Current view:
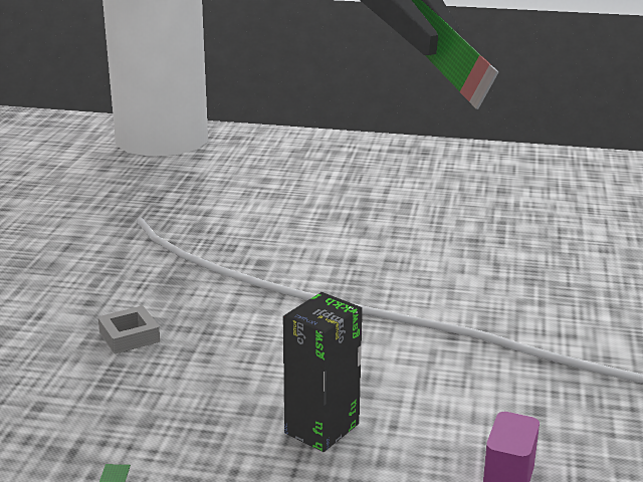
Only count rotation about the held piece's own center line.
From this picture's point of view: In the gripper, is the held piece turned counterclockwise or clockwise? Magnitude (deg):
Clockwise, 26 degrees

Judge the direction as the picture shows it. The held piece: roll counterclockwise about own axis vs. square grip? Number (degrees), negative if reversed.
-26

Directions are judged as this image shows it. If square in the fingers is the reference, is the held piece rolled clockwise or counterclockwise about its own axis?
Clockwise

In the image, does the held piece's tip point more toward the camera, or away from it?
Toward

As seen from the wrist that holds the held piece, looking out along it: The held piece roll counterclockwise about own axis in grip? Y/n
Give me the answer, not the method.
Yes
